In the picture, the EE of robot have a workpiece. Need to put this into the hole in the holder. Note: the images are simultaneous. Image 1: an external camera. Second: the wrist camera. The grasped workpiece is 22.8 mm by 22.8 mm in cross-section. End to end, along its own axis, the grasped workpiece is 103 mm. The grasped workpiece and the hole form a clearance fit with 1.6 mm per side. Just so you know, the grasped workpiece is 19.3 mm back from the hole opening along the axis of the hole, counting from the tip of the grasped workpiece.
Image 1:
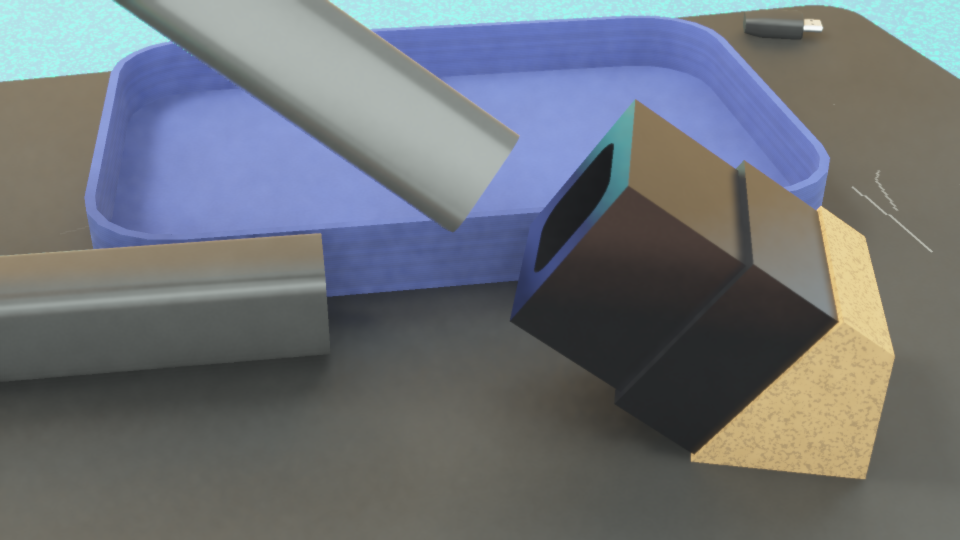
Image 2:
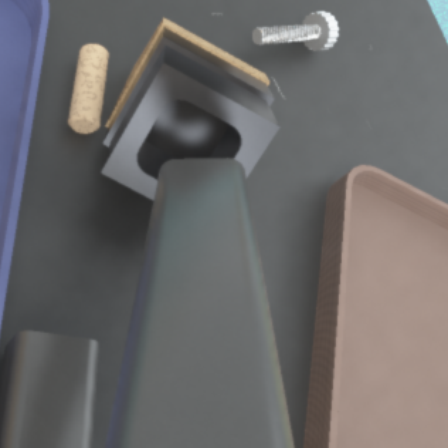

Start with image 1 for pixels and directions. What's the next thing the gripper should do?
Tilt the workpiece's rear end 2.7 degrees to the near side, pivoting on its tip. Turn it 31.8 degrees clockwise, as seen from its rear end. Move the workpiece 6.4 mm toward the top of the picture and 3.7 mm to the far side. Then push it straight in.

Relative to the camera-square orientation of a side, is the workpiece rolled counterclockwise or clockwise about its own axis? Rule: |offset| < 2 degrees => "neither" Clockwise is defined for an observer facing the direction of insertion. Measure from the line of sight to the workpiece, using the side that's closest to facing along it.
counterclockwise
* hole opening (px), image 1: (574, 207)
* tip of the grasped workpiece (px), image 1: (481, 183)
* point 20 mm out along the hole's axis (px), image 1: (493, 153)
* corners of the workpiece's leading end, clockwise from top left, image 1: (504, 138), (523, 134), (455, 233), (443, 228)
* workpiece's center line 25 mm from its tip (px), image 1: (376, 111)
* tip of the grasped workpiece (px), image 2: (202, 198)
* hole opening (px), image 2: (188, 150)
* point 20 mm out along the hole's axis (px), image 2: (190, 177)
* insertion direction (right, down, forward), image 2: [0.06, -0.28, 0.96]
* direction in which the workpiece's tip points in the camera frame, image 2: [0.10, -0.26, 0.96]
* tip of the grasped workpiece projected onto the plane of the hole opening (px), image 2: (200, 170)
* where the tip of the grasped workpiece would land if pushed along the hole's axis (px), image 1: (560, 235)
